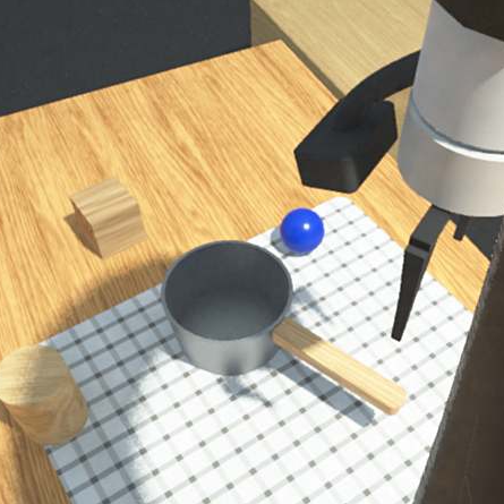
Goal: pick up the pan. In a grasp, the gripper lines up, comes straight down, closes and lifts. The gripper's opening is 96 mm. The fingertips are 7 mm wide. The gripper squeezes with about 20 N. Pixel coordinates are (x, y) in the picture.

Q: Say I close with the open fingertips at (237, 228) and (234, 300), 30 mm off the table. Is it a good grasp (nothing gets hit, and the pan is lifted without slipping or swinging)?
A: Yes
